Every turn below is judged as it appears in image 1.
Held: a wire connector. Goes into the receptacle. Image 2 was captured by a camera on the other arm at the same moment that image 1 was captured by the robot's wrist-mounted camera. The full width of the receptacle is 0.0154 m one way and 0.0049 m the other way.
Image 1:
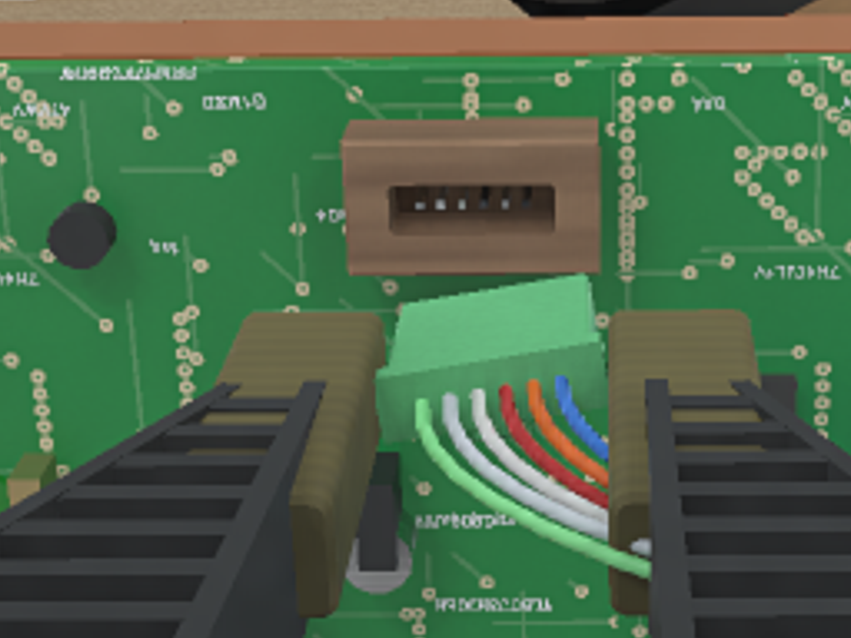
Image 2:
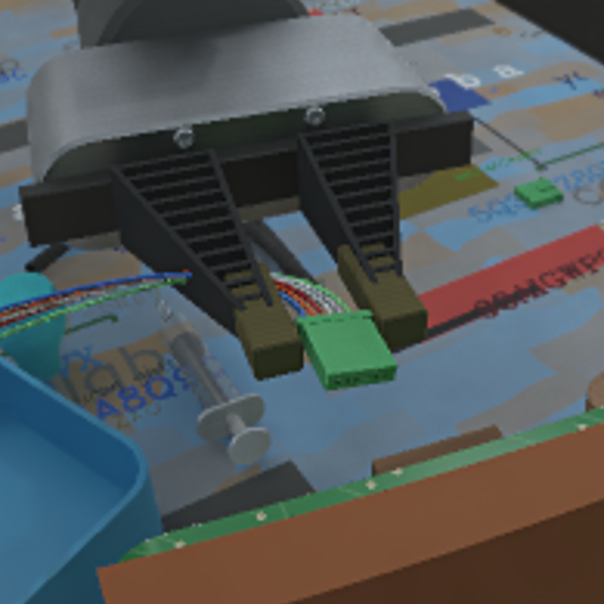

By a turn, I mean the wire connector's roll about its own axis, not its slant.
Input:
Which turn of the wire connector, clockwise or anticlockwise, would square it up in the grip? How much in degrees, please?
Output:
Clockwise, 9 deg

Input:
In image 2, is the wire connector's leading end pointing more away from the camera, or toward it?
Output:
Toward

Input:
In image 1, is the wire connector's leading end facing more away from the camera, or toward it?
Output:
Away
